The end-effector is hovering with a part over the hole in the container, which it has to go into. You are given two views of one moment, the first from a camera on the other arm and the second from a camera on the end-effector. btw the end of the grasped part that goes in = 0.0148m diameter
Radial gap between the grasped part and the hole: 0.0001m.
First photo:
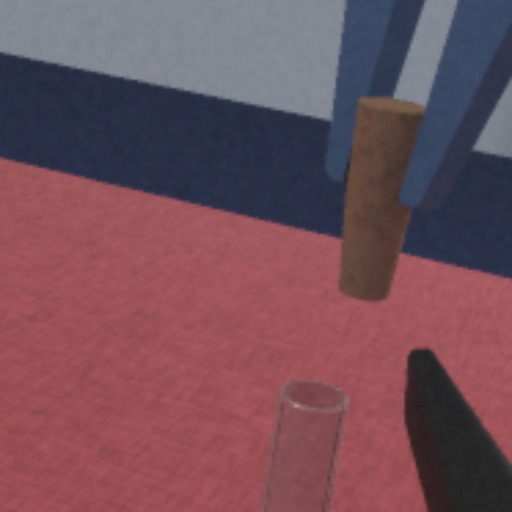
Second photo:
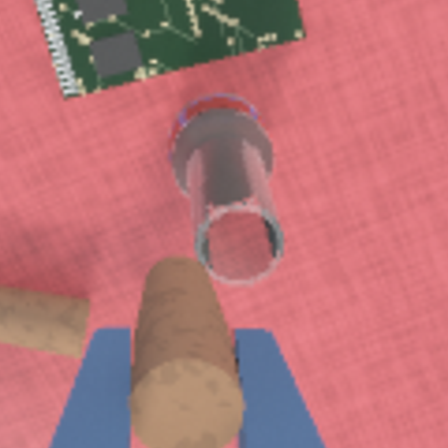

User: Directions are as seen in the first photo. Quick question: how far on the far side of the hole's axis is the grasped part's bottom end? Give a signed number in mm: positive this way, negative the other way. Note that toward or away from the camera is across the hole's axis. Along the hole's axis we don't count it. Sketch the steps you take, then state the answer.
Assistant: The first photo: leading end at (363, 291), hole at (314, 394)
The second photo: leading end at (177, 287), hole at (239, 245)
Let g be the gap along the axis, d the offset away from the first photo's camera, and s the offset to the right in the first photo
s ≈ 7.2 mm
In the first photo it looks 24.8 mm out along the axis: 0.91 g + 0.42 d - 0.01 s = 24.8
In the second photo it looks 4.8 mm out along the axis: 0.39 g + 0.85 d + 0.36 s = 4.8
Solving: g = 33.2 mm, d = -12.6 mm
Final answer: -12.6
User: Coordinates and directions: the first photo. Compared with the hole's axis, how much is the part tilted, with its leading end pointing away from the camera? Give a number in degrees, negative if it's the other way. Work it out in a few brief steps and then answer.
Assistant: If it were straight, the part would be seen about 71° from end-on
It's seen about 70° from end-on
Its rear end leans 71 - 70 = 1° towards the camera, so its leading end points away from the camera
Final answer: 1
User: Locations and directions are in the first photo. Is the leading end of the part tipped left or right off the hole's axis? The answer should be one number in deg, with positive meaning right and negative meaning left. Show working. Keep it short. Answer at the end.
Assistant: Leading end at (363, 291)
30 mm back along its center line: (385, 163)
If it were straight, that would be at (387, 162)
The difference has a component of 2.0 px left
At about 4.63 px/mm, that's 2.0 / 4.63 = 0.4 mm
Its rear end leans asin(0.4 / 30) = 1° that way, so its leading end points right
Final answer: 1
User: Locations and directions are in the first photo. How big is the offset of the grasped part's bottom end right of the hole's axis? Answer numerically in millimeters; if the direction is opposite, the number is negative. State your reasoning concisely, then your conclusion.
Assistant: Leading end at (363, 291), hole at (314, 394)
Gap along the axis ≈ 33.3 mm
Pushed straight in, it lands at (339, 422)
Its miss has a component of 29.7 px right
Scale that way ≈ 4.14 px/mm
Offset = 29.7 / 4.14 = 7.2 mm
Final answer: 7.2
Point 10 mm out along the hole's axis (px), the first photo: (320, 357)
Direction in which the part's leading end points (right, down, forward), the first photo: [-0.13, 0.93, 0.33]
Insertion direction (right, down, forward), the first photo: [-0.15, 0.94, 0.31]
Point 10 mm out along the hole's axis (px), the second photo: (243, 266)
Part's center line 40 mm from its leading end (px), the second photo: (186, 401)
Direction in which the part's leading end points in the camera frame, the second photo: [-0.01, -0.37, 0.93]
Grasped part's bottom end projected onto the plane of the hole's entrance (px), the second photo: (173, 216)
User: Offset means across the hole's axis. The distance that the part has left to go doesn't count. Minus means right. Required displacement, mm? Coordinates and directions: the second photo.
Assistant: -12.2 mm
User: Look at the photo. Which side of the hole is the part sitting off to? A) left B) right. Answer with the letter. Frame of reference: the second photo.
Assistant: A
